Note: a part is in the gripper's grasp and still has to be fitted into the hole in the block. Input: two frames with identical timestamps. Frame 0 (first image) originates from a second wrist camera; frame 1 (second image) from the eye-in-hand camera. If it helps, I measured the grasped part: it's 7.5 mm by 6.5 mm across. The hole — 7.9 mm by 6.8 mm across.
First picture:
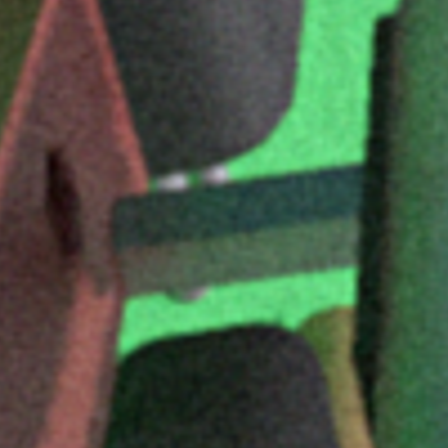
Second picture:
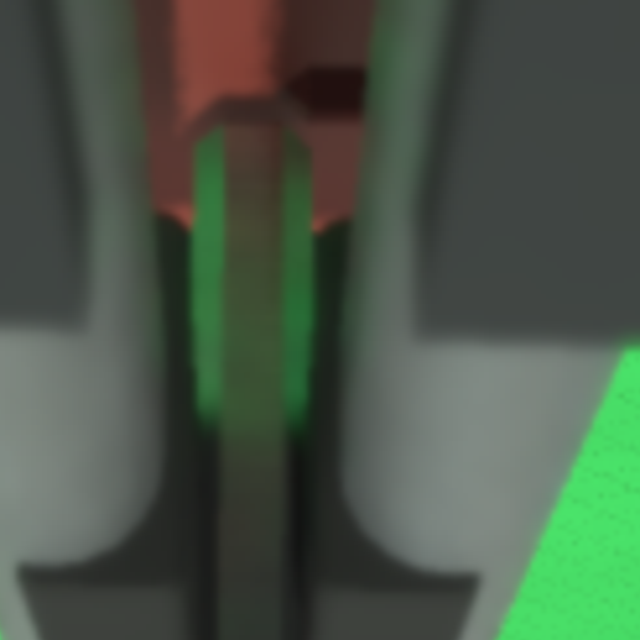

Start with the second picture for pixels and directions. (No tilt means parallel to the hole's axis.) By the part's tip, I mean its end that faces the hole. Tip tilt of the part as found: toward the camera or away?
As found, the tip is tilted 1.8° away from the camera.

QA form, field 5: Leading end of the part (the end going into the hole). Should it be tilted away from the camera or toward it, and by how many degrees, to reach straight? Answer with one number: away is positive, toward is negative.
-1.8°

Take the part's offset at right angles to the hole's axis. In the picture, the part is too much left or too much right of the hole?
Too much left

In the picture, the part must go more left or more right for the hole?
More right

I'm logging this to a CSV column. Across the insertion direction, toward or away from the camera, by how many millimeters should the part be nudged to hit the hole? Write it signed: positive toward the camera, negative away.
2.6

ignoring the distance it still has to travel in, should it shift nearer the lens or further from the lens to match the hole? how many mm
nearer the lens, 2.6 mm

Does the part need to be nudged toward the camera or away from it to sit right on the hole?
Toward it
